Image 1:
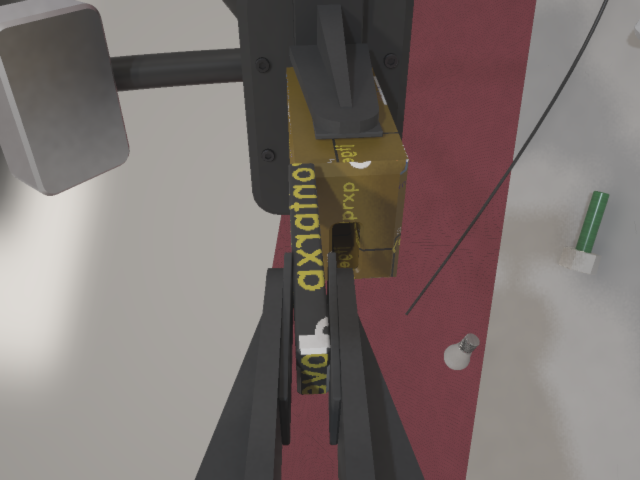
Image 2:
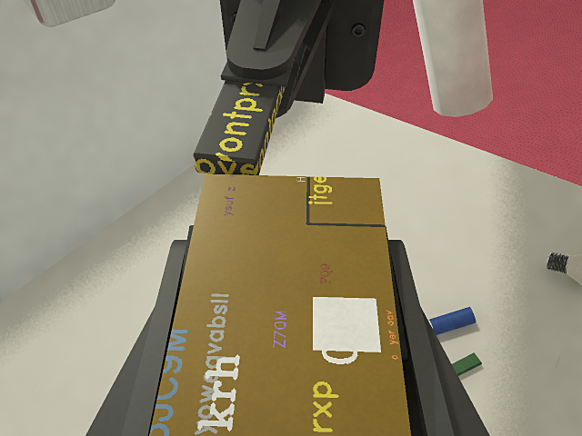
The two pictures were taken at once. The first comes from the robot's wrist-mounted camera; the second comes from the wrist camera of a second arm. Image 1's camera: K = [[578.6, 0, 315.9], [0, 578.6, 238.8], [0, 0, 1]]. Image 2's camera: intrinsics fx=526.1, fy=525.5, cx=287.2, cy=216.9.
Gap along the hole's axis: 1.0 mm
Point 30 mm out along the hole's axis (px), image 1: (361, 334)
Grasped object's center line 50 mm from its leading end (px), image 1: (313, 370)
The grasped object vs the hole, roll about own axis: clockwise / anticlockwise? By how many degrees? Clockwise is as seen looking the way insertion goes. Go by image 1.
0 deg
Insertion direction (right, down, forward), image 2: [-0.04, 0.73, -0.68]
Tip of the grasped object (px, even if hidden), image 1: (301, 186)
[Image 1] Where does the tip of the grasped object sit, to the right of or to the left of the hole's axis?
Left
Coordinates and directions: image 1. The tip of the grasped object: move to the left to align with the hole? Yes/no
No
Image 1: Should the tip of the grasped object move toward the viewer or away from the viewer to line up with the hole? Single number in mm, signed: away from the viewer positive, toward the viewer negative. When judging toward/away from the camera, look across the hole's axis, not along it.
21.9
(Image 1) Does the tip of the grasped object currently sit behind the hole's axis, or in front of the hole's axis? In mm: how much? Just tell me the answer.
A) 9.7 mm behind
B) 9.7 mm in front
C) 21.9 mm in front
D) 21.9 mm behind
C
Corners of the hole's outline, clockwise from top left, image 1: (332, 225), (361, 224), (358, 271), (331, 272)
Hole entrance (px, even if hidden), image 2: (316, 209)
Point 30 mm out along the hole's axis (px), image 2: (316, 129)
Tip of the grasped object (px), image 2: (225, 168)
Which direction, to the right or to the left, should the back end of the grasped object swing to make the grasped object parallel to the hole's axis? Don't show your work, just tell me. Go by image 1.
Right
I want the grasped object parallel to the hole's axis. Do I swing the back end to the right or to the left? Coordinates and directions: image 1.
Right
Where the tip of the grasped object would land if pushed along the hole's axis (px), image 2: (224, 171)
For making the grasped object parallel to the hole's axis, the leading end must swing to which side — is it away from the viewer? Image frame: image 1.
Yes
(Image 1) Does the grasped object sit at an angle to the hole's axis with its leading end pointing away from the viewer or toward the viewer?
Toward
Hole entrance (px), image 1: (346, 249)
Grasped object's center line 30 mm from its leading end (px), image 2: (253, 90)
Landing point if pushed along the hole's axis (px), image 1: (301, 183)
